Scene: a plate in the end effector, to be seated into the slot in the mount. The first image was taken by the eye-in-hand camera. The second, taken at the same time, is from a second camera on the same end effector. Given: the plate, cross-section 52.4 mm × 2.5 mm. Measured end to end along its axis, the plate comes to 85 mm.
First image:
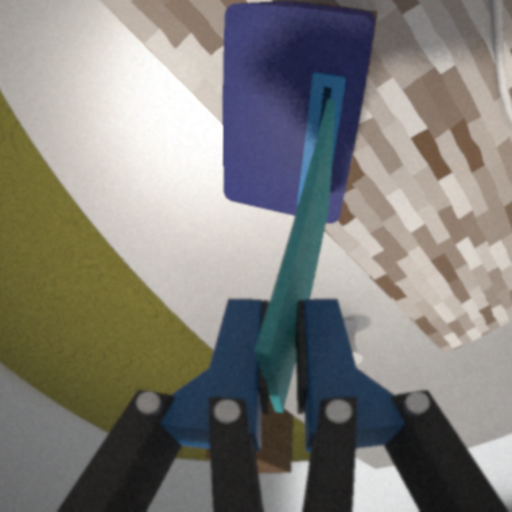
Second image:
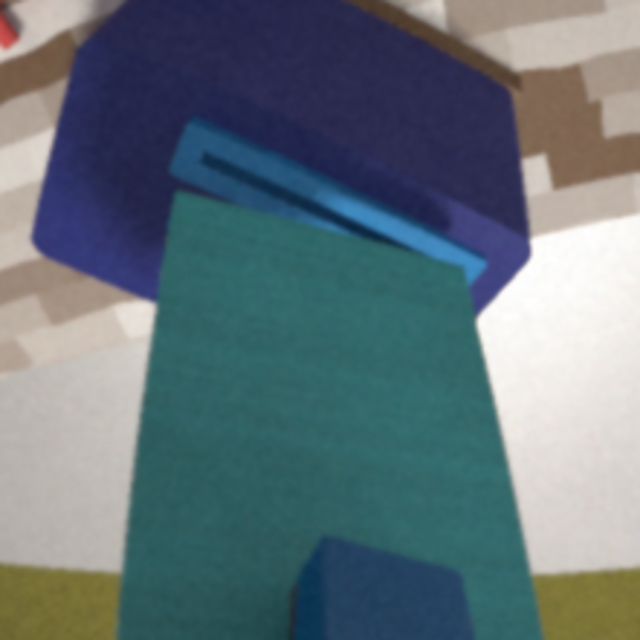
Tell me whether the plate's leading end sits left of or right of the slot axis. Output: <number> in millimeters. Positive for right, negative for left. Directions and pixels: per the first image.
5.2

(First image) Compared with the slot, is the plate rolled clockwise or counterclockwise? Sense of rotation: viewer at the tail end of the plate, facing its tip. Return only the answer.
Counterclockwise

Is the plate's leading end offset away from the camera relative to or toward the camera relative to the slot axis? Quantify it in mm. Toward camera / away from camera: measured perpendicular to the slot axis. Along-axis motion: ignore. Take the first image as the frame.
2.6 mm toward

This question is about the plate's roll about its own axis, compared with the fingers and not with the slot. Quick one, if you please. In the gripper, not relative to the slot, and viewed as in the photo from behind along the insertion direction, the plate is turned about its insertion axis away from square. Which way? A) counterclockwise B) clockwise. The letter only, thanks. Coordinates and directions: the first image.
A

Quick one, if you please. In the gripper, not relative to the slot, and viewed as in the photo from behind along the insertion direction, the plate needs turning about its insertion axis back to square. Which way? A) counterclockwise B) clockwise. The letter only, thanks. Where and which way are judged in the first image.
B

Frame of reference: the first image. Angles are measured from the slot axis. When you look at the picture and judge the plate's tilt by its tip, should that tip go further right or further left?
The tip should go further right.

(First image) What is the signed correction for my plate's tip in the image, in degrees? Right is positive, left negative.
4°

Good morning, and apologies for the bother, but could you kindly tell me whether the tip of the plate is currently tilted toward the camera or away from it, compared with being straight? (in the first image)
Toward

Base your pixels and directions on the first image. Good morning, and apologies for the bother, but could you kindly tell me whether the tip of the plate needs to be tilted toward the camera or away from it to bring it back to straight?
Away
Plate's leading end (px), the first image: (328, 160)
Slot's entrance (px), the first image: (319, 148)
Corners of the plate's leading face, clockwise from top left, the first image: (327, 98), (335, 99), (328, 209), (323, 208)
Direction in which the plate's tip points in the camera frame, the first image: [0.23, -0.66, 0.72]
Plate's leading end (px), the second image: (325, 233)
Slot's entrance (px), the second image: (330, 216)
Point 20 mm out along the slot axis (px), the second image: (314, 287)
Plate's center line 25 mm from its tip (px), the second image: (332, 344)
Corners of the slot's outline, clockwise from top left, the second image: (203, 151), (454, 268), (446, 278), (198, 164)
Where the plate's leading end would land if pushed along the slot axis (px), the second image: (335, 192)
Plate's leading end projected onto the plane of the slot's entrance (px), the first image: (333, 147)

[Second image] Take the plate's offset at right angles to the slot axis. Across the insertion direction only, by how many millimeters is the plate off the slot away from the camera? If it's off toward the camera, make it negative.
-5.9 mm

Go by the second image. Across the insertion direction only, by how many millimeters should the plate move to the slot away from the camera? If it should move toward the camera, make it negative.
+5.9 mm

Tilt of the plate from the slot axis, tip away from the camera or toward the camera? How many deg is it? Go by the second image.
1° toward
